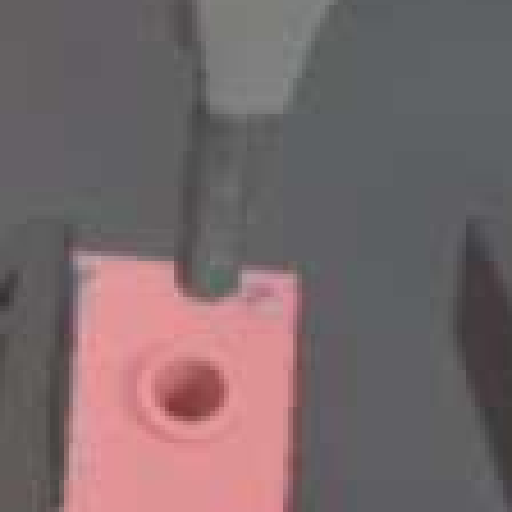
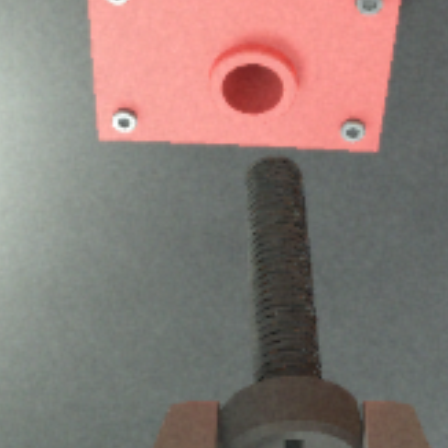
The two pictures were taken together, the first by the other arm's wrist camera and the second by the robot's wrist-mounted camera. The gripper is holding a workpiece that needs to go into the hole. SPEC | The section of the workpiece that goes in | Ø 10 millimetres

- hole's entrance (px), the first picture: x=189, y=389
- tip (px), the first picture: x=206, y=277
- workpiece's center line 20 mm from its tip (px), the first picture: x=221, y=181
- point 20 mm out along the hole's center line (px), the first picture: x=197, y=316
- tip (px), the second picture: x=273, y=176
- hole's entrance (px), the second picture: x=252, y=89
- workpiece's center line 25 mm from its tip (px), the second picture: x=281, y=288
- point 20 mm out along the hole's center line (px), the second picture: x=249, y=158
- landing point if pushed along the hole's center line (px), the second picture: x=275, y=93
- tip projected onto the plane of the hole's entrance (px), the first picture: x=196, y=366

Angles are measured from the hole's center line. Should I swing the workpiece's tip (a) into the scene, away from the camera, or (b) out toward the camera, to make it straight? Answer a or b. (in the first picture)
a

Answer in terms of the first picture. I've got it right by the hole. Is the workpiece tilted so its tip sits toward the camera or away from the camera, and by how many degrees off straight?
Tip toward the camera, 4°

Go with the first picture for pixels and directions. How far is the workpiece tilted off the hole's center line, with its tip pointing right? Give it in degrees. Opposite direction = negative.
-2

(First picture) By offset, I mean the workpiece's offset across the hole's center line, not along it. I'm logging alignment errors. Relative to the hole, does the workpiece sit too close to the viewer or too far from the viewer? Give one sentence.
It sits too far from the viewer.

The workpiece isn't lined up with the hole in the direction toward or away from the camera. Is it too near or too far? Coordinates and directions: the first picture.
Too far

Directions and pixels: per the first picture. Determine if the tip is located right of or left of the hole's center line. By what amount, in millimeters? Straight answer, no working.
1 mm right

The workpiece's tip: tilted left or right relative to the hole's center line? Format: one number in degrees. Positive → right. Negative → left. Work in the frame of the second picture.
-4
